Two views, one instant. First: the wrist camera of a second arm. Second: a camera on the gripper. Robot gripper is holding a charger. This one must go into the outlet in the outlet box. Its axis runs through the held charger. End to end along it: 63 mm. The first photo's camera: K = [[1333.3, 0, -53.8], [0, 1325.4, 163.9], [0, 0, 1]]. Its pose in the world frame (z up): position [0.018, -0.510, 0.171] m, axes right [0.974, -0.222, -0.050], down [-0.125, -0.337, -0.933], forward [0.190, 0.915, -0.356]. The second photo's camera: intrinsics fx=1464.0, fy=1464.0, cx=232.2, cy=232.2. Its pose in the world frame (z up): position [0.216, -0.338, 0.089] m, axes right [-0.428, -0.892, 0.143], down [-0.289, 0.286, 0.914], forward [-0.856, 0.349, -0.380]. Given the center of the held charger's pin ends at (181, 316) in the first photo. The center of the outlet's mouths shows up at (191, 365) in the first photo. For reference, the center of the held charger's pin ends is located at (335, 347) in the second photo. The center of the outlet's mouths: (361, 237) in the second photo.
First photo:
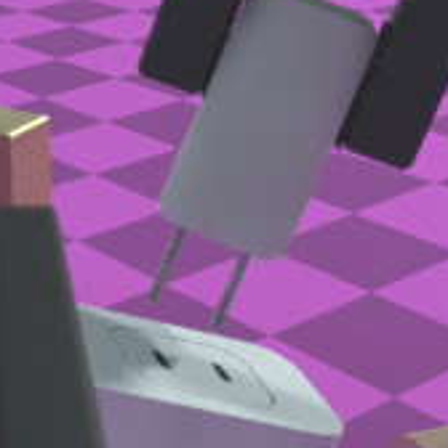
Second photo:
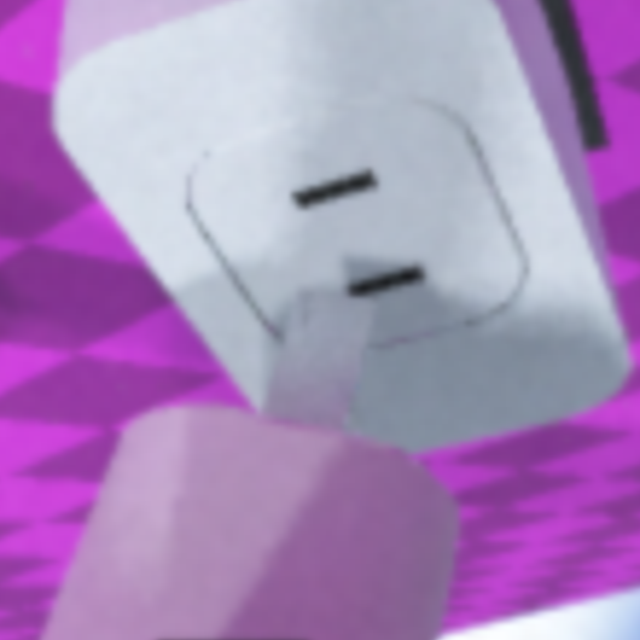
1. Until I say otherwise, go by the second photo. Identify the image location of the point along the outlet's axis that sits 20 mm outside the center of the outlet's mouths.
(377, 435)
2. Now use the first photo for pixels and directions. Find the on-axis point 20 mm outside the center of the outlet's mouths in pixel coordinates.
(230, 272)
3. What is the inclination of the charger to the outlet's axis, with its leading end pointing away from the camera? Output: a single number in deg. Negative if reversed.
-15.1
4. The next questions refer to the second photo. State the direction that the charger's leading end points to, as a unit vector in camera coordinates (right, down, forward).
[0.26, -0.69, 0.67]
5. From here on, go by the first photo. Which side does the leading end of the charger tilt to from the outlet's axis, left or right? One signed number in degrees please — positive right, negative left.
-1.0
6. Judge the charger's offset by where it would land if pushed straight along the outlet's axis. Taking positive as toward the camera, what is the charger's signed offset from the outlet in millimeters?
-1.9 mm
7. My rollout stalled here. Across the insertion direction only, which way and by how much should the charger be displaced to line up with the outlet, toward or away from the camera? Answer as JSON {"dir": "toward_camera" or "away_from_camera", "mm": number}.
{"dir": "toward_camera", "mm": 1.9}
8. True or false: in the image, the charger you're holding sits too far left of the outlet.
True
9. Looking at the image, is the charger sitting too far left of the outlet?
Yes
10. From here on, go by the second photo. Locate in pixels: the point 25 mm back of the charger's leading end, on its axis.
(261, 606)
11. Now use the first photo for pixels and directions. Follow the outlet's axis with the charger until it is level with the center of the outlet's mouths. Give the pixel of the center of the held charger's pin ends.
(166, 351)
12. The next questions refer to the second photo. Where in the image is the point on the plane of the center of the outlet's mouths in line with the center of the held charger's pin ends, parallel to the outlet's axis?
(331, 276)
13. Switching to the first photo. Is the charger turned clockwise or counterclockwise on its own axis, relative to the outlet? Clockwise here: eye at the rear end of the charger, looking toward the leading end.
clockwise
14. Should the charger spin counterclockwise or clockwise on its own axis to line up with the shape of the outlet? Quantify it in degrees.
counterclockwise, 23.5 degrees
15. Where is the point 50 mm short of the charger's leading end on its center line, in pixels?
(286, 72)
